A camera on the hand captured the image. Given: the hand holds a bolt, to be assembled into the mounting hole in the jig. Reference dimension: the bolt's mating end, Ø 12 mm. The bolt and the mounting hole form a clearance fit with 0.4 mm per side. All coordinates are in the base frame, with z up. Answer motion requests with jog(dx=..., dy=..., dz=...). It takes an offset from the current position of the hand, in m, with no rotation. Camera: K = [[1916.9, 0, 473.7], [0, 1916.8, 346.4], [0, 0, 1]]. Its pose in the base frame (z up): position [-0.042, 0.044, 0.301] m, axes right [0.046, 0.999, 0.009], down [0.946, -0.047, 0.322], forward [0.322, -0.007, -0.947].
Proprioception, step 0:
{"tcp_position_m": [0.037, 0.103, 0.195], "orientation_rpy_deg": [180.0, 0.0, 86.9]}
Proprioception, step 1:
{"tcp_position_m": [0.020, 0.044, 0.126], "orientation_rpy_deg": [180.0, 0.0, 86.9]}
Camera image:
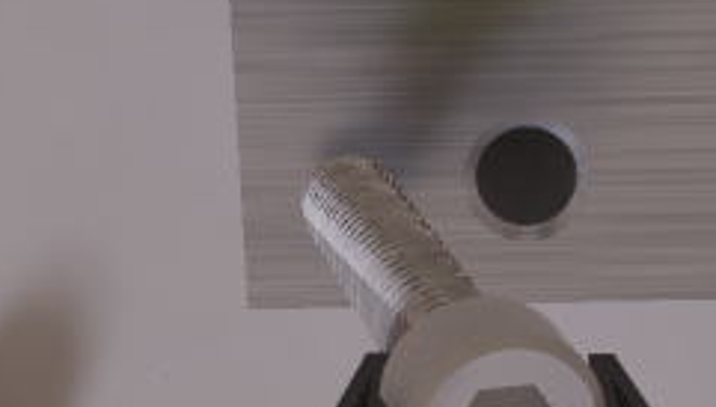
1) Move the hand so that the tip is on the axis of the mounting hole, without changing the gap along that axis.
jog(dx=0.000, dy=0.022, dz=0.000)
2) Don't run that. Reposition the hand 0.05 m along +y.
jog(dx=0.000, dy=0.050, dz=0.000)
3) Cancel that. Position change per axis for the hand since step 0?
[-0.017, -0.059, -0.069]
